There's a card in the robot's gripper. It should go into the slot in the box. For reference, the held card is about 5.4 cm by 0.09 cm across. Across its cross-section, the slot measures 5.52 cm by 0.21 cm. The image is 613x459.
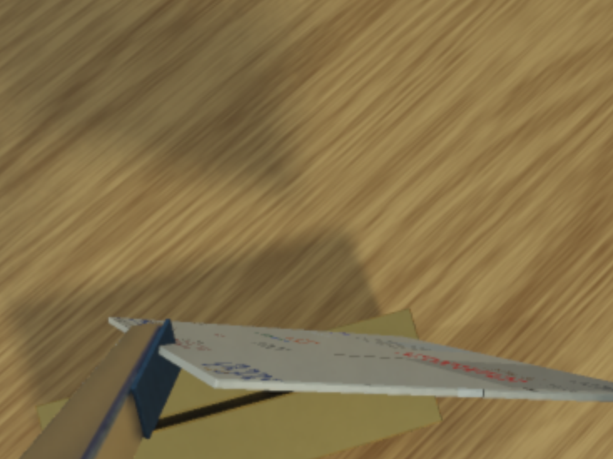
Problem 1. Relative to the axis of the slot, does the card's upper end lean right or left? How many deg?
15° right
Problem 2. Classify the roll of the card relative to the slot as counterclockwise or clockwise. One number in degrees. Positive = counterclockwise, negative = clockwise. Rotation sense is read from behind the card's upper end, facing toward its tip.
-18
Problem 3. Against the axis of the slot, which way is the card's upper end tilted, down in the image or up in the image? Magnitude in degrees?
12° down
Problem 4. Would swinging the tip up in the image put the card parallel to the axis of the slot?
No
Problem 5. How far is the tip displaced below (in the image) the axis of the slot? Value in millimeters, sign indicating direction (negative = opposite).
-8.9
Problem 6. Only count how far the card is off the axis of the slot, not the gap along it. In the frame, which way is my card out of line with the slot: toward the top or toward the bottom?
top
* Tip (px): [265, 329]
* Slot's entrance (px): [273, 392]
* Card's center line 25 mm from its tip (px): [306, 341]
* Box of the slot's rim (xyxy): [140, 353, 398, 433]
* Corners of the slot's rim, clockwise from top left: [140, 423], [395, 353], [398, 362], [142, 433]
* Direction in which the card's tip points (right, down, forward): [-0.47, -0.07, 0.88]
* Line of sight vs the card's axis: 15°
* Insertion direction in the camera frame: [-0.23, 0.15, 0.96]
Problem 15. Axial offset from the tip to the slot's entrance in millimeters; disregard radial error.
Can't tell exactly when looking along the axis: roughly 17 to 39 mm. A look from the side would help.
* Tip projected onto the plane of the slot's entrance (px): [266, 350]
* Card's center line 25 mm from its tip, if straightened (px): [265, 306]
